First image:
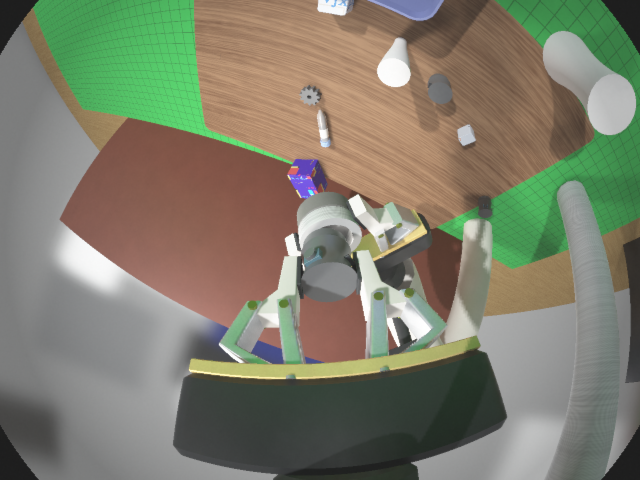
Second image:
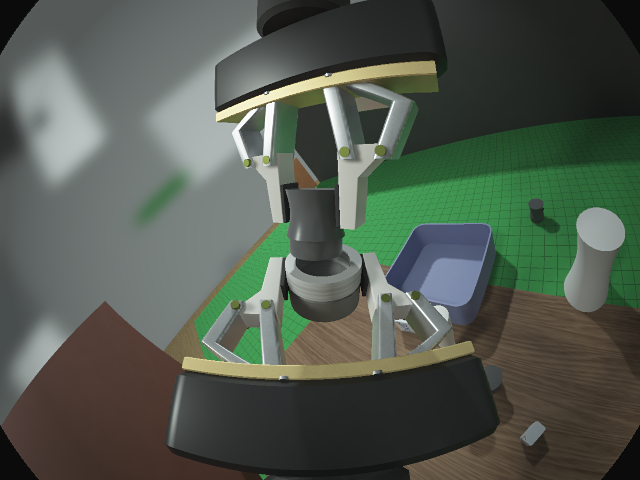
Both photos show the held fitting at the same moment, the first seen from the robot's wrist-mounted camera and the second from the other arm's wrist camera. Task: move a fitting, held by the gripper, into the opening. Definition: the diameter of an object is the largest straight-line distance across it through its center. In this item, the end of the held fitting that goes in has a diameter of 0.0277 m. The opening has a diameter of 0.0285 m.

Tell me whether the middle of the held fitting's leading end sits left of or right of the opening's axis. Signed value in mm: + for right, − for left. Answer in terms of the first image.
-4
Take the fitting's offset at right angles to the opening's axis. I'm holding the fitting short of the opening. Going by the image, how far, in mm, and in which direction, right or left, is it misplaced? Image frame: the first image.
4 mm, left
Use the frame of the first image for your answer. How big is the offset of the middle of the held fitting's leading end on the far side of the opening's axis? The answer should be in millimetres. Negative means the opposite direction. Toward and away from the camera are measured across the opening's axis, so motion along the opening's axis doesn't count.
-1
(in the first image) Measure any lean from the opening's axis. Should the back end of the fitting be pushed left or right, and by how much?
Right, 3°
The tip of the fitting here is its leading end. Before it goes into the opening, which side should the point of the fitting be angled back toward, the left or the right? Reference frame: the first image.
It should be angled back toward the left.
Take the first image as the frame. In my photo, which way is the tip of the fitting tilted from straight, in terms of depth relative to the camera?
Away from the camera
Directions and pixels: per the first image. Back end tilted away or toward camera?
toward
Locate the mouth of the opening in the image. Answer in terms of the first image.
[331, 241]
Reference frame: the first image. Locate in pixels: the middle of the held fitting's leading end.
[325, 245]
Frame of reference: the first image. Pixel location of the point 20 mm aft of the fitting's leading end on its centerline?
[327, 267]
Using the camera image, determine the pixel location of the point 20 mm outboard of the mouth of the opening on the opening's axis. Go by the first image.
[337, 266]
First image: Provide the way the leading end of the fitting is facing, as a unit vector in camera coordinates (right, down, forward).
[-0.05, -0.59, 0.81]
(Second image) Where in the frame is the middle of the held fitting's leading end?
[315, 252]
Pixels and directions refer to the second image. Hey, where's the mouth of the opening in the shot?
[323, 259]
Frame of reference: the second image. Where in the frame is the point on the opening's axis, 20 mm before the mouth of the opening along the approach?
[321, 224]
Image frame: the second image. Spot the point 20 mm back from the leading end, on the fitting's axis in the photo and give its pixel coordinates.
[315, 214]
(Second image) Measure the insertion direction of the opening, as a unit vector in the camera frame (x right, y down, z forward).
[0.04, 0.89, 0.46]
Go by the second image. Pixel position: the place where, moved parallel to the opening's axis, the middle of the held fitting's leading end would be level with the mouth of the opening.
[316, 257]
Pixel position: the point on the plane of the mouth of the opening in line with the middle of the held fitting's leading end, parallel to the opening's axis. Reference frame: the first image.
[324, 241]
